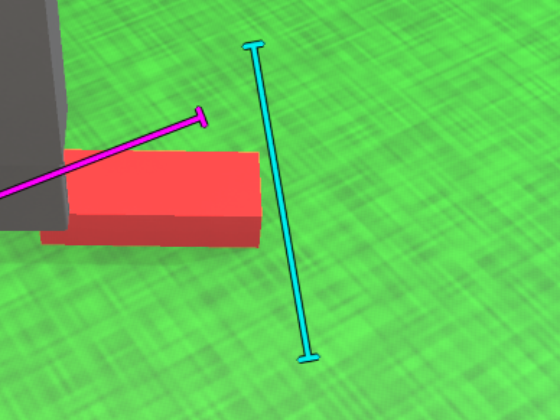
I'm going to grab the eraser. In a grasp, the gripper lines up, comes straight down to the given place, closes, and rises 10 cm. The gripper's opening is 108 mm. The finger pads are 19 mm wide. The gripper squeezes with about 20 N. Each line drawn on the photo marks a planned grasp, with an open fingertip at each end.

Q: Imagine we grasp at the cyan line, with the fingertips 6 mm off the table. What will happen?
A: It's held firmly, and lifts cleanly.
